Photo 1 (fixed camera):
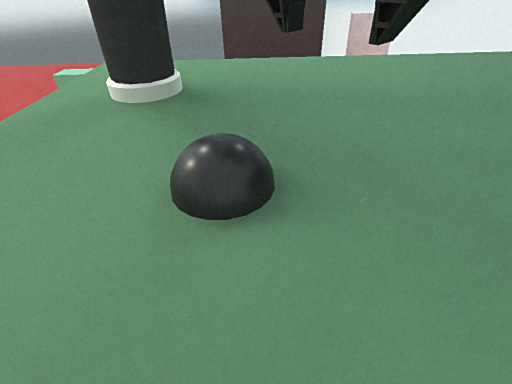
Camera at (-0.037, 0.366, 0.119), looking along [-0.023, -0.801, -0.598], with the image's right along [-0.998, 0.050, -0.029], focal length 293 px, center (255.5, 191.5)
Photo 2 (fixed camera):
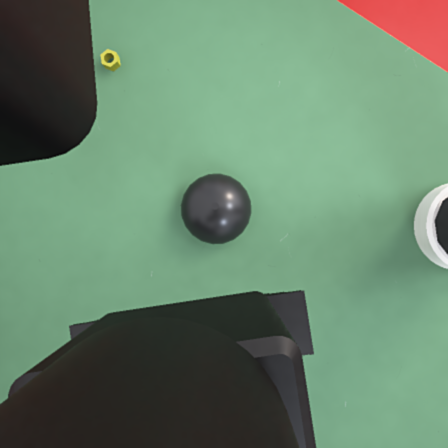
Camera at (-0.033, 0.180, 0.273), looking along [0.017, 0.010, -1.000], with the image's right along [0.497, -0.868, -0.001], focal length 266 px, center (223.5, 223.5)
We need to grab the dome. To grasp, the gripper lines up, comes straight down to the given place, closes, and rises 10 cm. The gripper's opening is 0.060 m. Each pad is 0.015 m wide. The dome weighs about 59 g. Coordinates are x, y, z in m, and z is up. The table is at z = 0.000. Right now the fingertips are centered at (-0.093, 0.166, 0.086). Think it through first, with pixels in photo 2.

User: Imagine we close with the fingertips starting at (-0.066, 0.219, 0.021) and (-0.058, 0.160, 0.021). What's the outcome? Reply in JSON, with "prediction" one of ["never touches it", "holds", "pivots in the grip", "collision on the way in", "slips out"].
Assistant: Open fingertips: (171, 238) and (229, 262)
Their height above the table: 0.021 m
Way in: clear.
Between the pads: nothing. They close 0.006 m to the side of it.
Answer: {"prediction": "never touches it"}
